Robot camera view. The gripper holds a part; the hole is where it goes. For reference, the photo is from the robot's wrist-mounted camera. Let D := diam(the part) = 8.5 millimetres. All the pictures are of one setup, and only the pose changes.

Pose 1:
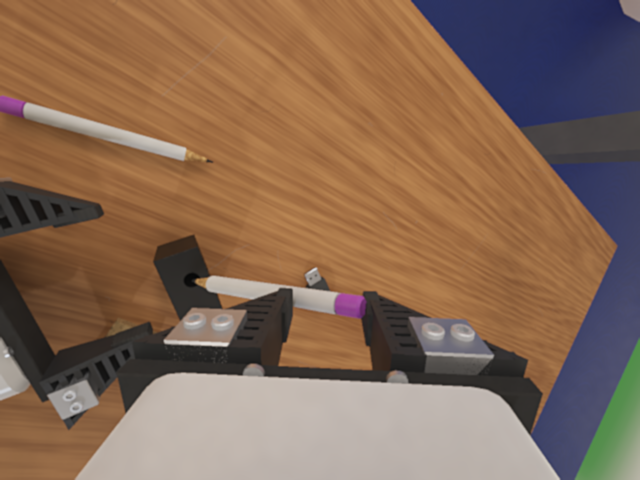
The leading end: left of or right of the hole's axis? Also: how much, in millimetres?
0 mm

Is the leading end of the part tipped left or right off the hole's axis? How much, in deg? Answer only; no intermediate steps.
left, 32°

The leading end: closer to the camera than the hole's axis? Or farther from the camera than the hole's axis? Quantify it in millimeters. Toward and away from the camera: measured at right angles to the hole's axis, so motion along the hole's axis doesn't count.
closer, 2 mm

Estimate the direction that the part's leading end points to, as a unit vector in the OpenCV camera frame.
[-0.84, -0.02, 0.54]

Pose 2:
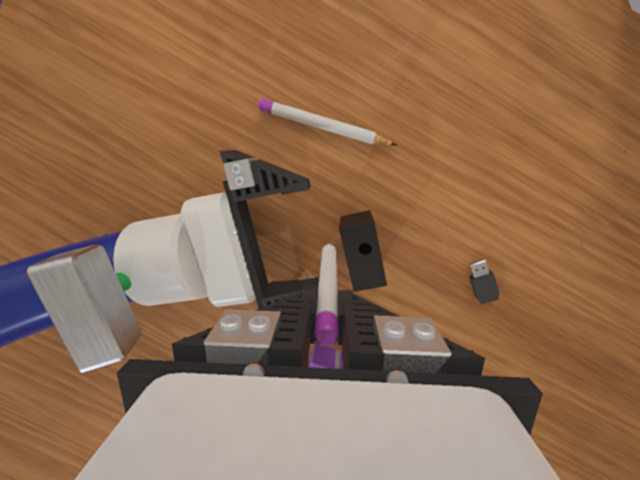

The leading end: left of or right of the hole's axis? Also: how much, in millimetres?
left, 25 mm

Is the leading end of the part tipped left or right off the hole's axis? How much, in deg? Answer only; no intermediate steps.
left, 3°

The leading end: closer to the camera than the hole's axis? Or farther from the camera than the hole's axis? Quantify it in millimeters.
closer, 5 mm

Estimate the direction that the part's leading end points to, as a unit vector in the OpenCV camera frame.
[0.04, -0.29, 0.96]

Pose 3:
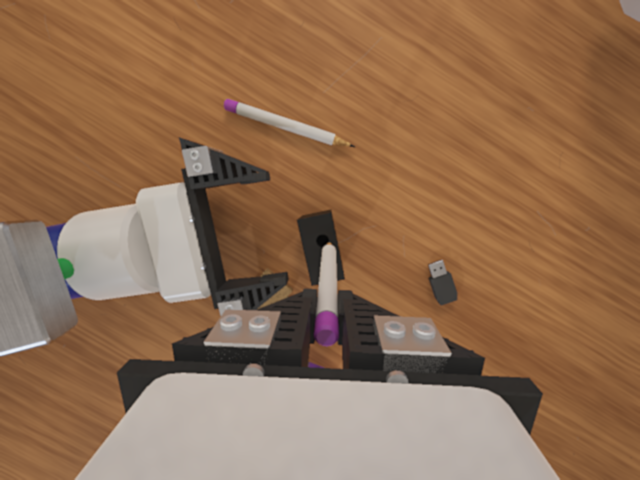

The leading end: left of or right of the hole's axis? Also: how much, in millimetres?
right, 5 mm

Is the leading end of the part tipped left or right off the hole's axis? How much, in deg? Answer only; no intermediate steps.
0°

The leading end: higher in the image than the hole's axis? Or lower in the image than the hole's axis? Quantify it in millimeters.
lower, 1 mm

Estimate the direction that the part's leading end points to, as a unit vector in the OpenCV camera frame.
[0.04, -0.29, 0.96]

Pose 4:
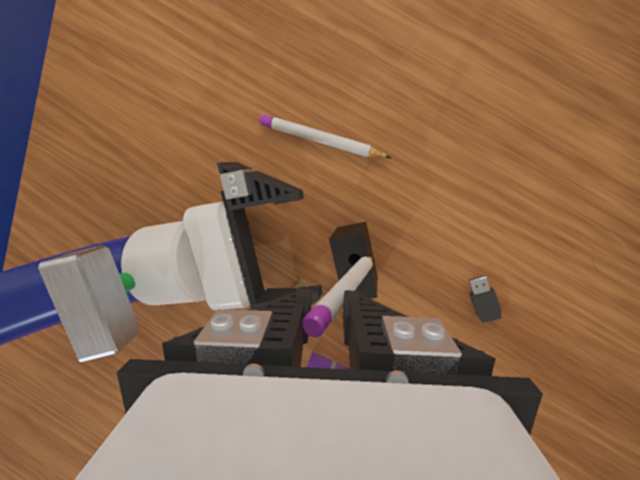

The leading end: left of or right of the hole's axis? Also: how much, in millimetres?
right, 11 mm

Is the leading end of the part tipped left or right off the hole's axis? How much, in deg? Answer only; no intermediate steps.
right, 9°

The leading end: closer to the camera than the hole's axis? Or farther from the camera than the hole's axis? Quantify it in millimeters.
closer, 5 mm

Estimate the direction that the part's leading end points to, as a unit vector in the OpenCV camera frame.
[0.35, -0.17, 0.92]
